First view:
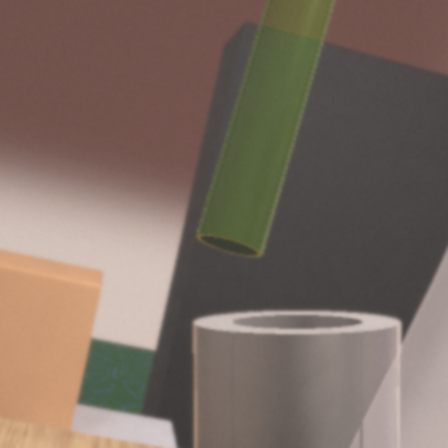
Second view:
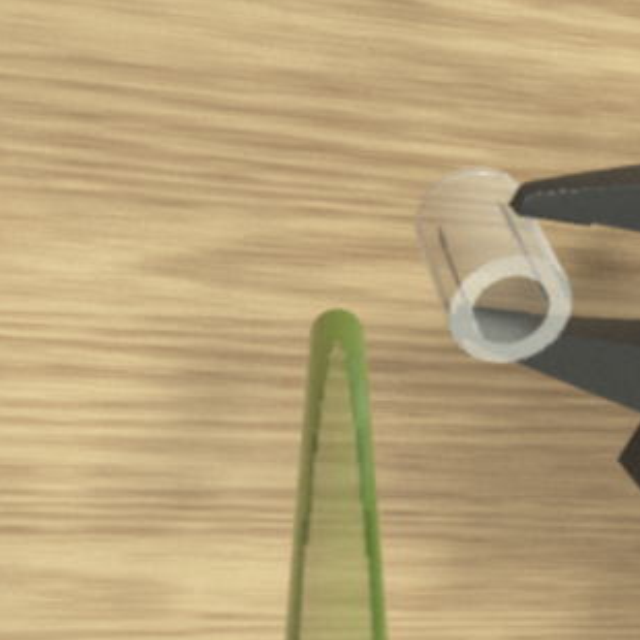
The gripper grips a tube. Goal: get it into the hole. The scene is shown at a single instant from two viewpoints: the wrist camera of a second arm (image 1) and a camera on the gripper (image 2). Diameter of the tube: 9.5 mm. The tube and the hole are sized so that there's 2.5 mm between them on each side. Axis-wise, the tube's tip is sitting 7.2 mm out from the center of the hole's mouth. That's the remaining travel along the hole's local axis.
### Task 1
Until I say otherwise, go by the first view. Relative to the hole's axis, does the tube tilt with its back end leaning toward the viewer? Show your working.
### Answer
If it were straight, the tube would be seen about 88° from end-on
It's seen about 101° from end-on
Its back end leans 101 - 88 = 13° away from the viewer, so its tip points toward the viewer
Answer: No
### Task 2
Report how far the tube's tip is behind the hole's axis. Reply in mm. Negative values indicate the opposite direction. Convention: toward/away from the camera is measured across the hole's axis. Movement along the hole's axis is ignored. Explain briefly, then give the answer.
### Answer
The first view: tip at (229, 245), hole at (297, 321)
The second view: tip at (337, 335), hole at (510, 310)
Let g be the gap along the axis, d the offset away from the first view's camera, and s the offset to the right in the first view
s ≈ -8.3 mm
In the first view it looks 10.5 mm out along the axis: 0.99 g + 0.11 d = 10.5
In the second view it looks -28.6 mm across the axis (right is positive): -0.73 d + 0.69 s = -28.6
Solving: g = 7.1 mm, d = 31.3 mm
Answer: 31.3
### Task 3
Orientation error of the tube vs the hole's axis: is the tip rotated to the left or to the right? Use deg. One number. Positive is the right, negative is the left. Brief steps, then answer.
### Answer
Tip at (229, 245)
30 mm back along its center line: (286, 49)
If it were straight, that would be at (228, 26)
The difference has a component of 58.3 px to the right
At about 7.11 px/mm, that's 58.3 / 7.11 = 8.2 mm
Its back end leans asin(8.2 / 30) = 16° that way, so its tip points to the left
Answer: -16
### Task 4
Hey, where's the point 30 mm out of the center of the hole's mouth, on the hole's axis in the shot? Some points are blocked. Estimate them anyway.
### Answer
(297, 42)
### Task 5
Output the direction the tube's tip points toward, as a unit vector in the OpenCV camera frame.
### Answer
[-0.26, 0.95, -0.17]
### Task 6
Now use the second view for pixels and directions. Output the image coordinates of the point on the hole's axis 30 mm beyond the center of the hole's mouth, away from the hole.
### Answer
(554, 410)
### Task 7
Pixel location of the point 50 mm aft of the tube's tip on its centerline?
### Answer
(336, 427)
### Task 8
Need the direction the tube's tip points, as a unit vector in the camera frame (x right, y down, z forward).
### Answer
[0.02, -0.35, 0.94]
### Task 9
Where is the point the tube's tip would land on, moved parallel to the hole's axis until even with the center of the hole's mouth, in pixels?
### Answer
(331, 313)
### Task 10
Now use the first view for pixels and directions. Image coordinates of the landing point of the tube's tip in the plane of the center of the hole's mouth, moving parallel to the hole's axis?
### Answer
(229, 297)
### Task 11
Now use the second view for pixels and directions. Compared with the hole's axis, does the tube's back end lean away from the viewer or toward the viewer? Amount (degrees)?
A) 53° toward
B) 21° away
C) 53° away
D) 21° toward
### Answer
D
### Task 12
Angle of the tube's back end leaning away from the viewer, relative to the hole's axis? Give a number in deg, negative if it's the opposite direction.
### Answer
-21
